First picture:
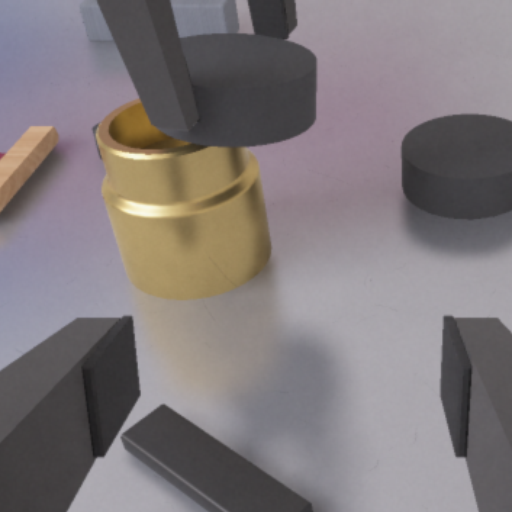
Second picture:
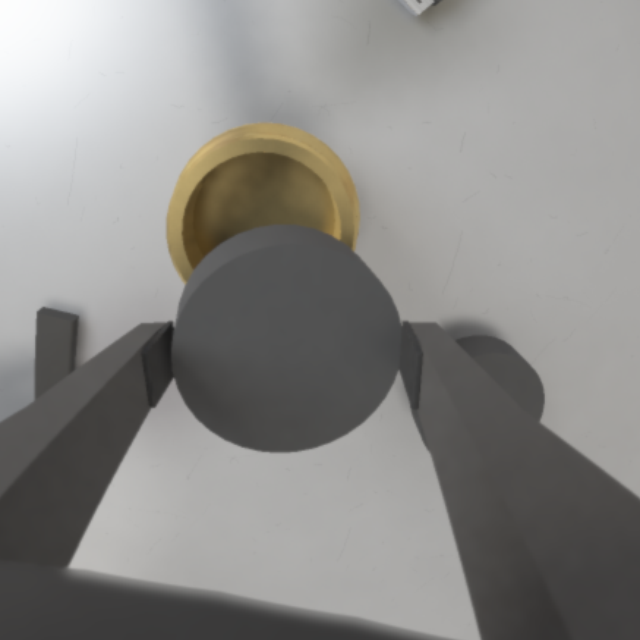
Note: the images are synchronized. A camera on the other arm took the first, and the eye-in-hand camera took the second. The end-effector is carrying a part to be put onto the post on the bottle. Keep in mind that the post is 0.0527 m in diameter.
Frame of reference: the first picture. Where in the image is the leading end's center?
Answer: [234, 114]
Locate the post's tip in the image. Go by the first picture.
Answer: [168, 120]
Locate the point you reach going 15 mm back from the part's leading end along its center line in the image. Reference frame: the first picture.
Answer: [232, 71]
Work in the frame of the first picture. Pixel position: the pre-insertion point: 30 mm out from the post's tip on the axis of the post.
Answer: [149, 37]
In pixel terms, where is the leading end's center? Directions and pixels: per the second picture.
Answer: [281, 326]
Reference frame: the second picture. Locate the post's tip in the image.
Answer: [260, 232]
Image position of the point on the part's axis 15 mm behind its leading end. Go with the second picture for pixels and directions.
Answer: [287, 350]
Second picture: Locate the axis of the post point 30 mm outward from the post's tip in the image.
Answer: [253, 258]
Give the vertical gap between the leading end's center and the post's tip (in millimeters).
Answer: 4 mm
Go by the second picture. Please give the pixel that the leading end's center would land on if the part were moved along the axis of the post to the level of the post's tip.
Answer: [281, 321]
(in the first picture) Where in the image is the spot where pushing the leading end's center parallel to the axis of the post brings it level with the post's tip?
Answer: [236, 124]
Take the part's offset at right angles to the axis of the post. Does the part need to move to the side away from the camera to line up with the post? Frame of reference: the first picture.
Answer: Yes
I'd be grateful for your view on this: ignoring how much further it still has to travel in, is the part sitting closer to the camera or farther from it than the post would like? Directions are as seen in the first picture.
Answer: closer
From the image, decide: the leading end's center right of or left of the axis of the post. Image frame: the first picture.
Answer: right
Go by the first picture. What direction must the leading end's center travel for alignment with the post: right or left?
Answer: left
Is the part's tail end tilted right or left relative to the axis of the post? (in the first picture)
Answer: right
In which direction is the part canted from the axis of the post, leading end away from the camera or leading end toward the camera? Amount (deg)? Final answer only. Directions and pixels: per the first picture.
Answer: toward, 3 deg
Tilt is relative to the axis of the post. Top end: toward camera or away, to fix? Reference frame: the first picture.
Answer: toward
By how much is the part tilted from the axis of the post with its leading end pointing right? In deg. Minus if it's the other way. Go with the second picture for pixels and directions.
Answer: -7
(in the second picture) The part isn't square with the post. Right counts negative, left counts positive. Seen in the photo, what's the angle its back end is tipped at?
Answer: -7°
